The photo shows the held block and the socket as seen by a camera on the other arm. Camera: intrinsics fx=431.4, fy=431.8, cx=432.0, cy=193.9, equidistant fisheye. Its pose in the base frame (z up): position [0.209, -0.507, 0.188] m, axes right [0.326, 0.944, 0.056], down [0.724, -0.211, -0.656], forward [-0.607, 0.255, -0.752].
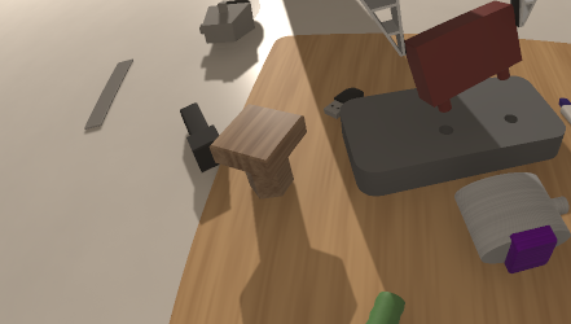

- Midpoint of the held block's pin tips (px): (475, 92)
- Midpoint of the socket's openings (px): (479, 124)
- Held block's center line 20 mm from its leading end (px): (468, 63)
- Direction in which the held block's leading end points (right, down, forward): [0.25, 0.71, 0.66]
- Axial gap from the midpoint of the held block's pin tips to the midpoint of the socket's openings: 19.9 mm
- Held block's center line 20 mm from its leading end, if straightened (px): (479, 64)
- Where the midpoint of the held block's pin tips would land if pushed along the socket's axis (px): (471, 118)
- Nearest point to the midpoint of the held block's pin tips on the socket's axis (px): (483, 98)
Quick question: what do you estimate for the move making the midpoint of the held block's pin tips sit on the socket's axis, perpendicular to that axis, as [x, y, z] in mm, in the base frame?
[6.4, 2.5, 0.0]
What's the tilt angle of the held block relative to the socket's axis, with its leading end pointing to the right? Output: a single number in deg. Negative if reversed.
18
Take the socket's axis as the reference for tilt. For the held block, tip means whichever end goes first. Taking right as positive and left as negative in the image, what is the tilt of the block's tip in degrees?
18°
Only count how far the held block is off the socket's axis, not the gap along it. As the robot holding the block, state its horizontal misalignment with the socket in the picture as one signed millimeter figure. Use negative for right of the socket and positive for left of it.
+5.3 mm
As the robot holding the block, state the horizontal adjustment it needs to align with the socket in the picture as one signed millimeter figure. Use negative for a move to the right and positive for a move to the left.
-5.3 mm
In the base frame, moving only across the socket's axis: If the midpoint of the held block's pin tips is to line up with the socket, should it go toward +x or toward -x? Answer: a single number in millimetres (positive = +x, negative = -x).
6.4
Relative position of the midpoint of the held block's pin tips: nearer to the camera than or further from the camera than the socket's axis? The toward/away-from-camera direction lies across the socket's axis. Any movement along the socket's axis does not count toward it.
Further
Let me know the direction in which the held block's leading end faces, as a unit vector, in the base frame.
[0.20, 0.25, -0.95]
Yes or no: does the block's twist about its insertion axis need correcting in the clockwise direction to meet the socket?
Yes
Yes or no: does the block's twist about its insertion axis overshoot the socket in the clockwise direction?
No
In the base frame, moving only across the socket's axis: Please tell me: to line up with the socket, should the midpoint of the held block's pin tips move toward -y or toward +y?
+y
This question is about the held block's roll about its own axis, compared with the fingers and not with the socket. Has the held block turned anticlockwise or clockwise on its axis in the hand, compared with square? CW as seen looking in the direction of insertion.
Anticlockwise
